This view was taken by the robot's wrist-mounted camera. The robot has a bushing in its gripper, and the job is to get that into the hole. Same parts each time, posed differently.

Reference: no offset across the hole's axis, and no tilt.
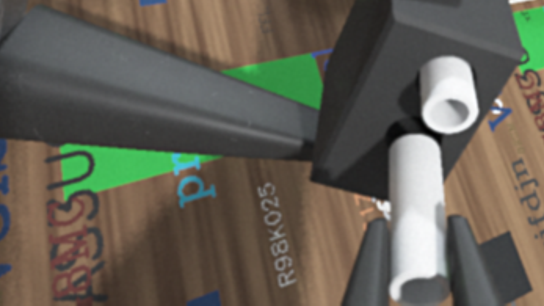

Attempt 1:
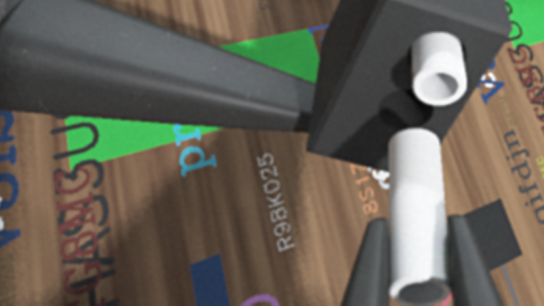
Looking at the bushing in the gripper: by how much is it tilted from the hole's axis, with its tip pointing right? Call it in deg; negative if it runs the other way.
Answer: 0
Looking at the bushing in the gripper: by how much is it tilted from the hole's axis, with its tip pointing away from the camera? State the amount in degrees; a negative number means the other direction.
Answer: -4
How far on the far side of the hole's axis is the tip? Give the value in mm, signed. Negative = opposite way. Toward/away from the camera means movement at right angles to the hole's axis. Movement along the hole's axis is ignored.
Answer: -0.8
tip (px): (414, 145)

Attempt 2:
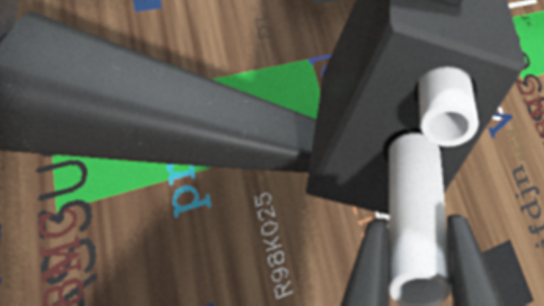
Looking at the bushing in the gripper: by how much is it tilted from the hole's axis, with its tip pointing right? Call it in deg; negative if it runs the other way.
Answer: 0
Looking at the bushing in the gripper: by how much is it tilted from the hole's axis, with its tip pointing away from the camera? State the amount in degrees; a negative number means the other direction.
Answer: -1
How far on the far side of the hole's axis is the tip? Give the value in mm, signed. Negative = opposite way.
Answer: 0.0
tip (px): (414, 152)

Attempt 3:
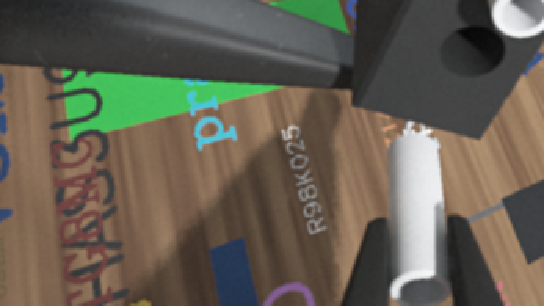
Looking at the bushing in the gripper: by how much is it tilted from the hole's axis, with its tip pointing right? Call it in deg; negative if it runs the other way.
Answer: 0
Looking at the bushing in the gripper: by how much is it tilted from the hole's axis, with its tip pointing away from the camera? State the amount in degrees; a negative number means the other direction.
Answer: 0
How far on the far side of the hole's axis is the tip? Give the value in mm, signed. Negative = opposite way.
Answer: 25.4
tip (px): (412, 151)

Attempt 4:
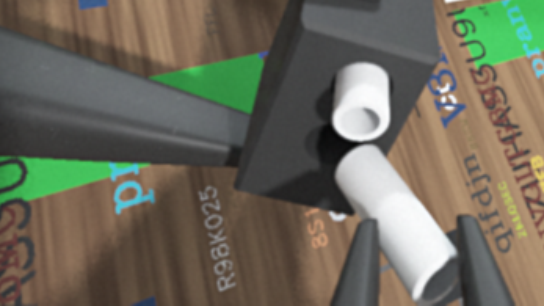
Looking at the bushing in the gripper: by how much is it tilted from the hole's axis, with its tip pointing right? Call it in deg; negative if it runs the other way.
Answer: -30
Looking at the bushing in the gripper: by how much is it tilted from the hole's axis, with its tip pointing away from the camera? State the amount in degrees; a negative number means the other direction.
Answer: 6
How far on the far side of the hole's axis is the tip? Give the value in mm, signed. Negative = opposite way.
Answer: 0.1
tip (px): (358, 166)

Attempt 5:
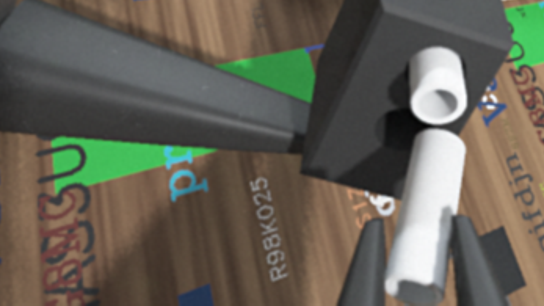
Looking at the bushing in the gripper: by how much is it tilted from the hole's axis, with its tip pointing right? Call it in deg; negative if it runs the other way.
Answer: 13
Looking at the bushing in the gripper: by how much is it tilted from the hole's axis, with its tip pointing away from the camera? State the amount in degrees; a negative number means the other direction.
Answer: -6
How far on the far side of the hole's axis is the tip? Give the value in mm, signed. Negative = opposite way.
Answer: 0.0
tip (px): (439, 146)

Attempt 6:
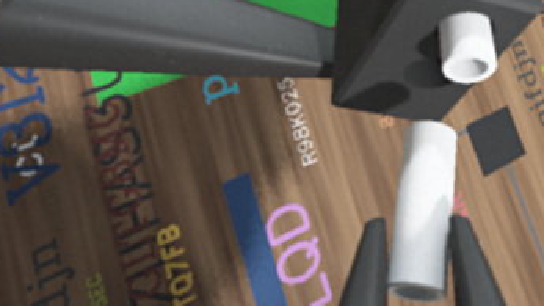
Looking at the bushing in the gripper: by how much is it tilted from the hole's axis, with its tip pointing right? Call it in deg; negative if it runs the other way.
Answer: 9
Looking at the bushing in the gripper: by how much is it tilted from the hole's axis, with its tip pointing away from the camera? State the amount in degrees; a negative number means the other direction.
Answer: 0
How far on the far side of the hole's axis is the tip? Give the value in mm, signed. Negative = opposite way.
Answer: -1.7
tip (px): (430, 134)

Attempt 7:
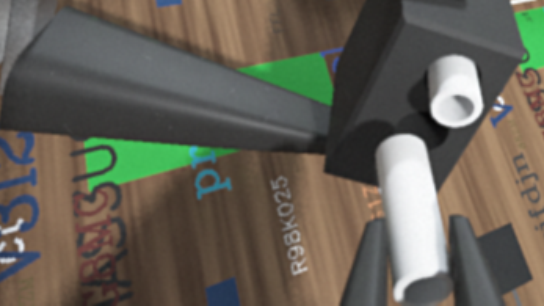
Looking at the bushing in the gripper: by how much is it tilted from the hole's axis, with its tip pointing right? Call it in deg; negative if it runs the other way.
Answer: -7
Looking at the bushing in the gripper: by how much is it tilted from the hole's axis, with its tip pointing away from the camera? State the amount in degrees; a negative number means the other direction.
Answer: -1
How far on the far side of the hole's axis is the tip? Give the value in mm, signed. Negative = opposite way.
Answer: -6.0
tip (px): (400, 153)
